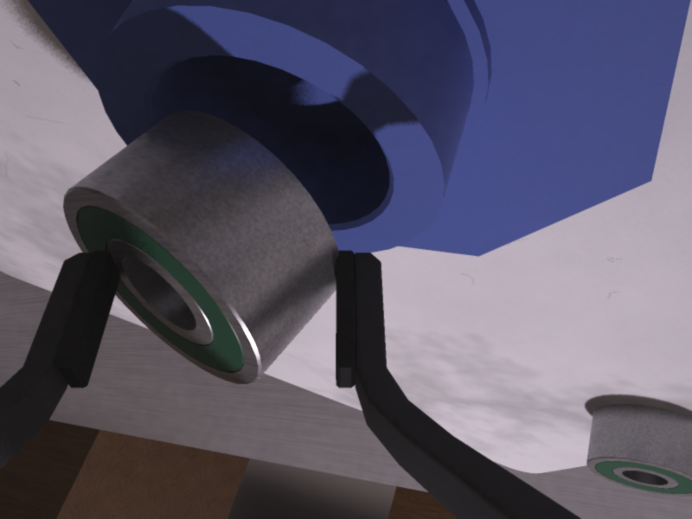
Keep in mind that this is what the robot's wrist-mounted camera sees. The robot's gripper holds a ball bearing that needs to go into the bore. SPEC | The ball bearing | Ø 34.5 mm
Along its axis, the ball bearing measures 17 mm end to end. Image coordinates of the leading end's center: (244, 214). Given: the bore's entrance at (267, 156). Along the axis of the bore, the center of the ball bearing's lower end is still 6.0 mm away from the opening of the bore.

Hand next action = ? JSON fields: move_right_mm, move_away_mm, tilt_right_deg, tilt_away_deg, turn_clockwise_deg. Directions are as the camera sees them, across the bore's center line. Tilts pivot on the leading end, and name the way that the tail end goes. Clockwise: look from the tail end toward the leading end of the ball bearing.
{"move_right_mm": -0.4, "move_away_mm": -7.3, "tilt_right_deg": 20, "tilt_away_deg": 2, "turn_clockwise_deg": 0}
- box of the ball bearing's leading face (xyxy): [156, 110, 341, 302]
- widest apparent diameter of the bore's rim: 257 px
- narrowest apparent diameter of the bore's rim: 137 px
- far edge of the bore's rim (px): (244, 208)
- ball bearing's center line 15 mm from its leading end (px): (170, 283)
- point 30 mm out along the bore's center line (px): (177, 353)
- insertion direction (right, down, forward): [0.30, -0.84, 0.45]
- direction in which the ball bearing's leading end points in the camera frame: [0.58, -0.64, 0.50]
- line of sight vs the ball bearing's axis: 63°
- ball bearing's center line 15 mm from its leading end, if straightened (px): (203, 305)
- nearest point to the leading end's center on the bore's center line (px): (252, 191)
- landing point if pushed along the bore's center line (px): (259, 182)
